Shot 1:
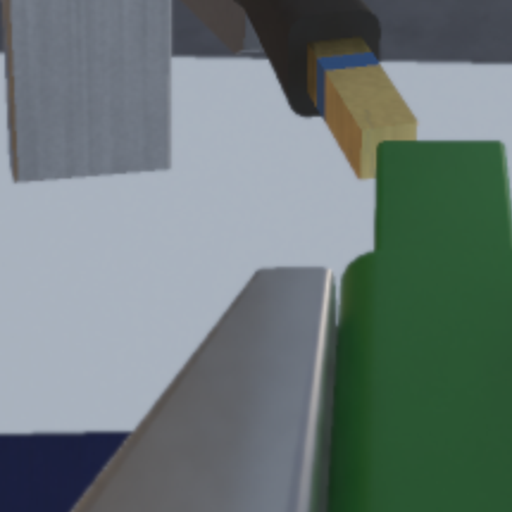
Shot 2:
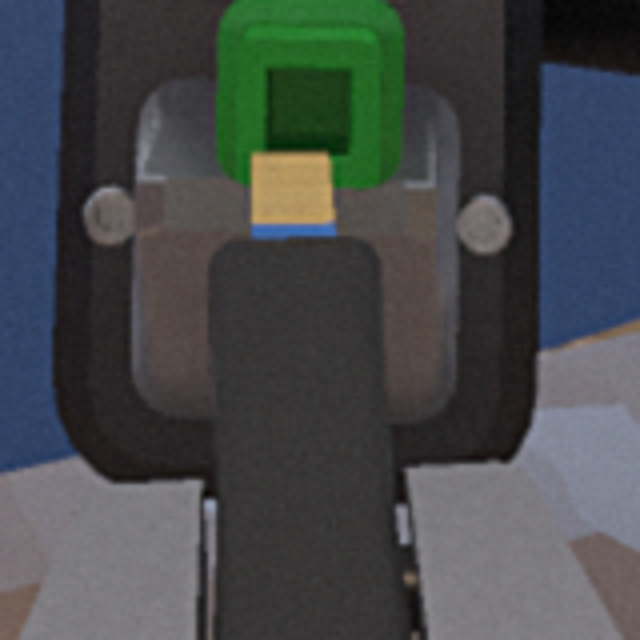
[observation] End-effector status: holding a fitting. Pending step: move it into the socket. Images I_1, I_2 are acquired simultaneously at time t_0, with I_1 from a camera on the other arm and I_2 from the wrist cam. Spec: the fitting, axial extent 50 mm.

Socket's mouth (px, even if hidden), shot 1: (440, 197)
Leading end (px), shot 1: (388, 151)
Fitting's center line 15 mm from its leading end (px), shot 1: (320, 42)
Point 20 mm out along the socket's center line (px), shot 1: (434, 47)
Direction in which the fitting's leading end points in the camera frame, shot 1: [0.32, 0.50, -0.81]
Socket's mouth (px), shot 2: (308, 113)
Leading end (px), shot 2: (290, 189)
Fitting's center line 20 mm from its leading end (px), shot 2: (300, 403)
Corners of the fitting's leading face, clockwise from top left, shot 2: (251, 153), (328, 152), (328, 224), (252, 225)
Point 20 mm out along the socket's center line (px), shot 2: (305, 151)
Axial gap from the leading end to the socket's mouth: 6.8 mm
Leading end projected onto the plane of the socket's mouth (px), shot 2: (292, 173)
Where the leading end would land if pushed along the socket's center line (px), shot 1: (387, 209)
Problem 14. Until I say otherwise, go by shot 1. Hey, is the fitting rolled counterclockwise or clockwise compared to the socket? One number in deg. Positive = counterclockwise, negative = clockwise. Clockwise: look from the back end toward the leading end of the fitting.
2
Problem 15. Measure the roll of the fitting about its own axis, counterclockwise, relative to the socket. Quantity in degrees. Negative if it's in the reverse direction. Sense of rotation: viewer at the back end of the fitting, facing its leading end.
2
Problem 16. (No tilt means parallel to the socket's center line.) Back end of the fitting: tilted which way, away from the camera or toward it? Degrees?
Toward the camera, 2°
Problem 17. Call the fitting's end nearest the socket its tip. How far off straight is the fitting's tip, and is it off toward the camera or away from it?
2°, away from the camera
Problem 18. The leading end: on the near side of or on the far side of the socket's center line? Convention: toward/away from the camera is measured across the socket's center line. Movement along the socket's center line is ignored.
Far side
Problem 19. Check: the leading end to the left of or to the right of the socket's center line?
Left
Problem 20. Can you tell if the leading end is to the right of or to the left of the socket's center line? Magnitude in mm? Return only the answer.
2.9 mm left
